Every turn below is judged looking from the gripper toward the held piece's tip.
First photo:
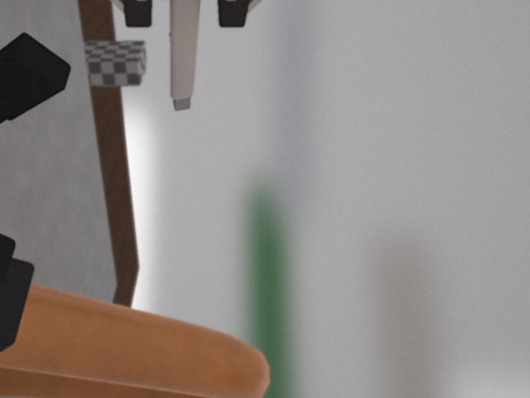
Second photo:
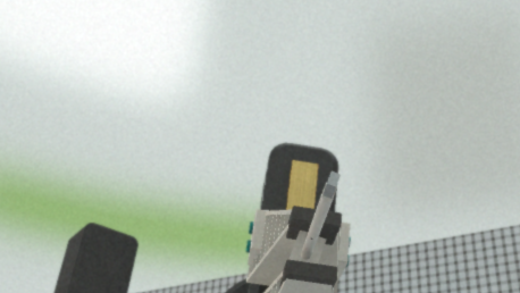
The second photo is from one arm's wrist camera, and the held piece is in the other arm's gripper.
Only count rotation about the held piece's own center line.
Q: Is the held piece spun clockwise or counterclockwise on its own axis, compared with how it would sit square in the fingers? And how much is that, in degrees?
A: counterclockwise, 13°
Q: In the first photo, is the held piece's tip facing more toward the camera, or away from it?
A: away
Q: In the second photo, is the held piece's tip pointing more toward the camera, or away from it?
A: toward
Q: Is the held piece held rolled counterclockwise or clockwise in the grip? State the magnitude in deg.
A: counterclockwise, 13°
